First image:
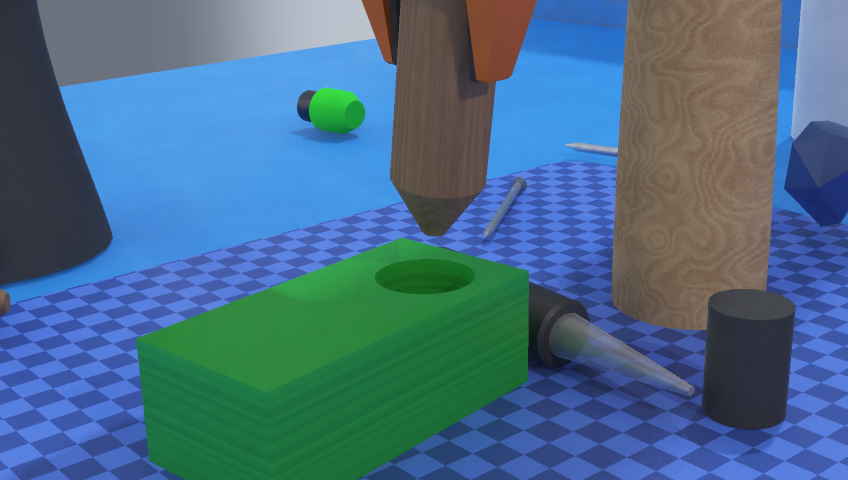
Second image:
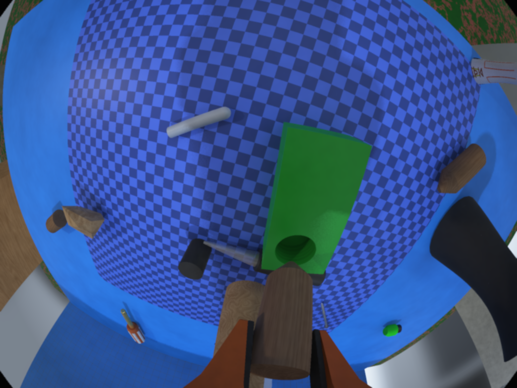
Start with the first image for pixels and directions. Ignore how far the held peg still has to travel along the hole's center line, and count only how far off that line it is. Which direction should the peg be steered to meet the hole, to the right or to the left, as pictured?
It should be steered to the left.
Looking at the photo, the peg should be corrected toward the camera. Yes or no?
No
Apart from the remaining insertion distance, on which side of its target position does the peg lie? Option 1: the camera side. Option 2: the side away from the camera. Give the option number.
1
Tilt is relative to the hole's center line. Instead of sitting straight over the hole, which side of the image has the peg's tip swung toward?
Left
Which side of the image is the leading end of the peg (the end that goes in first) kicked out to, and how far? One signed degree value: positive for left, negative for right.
5.1°
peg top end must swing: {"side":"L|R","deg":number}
{"side":"L","deg":5.1}
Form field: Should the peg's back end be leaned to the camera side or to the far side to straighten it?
The back end should be leaned 6.3° to the far side.
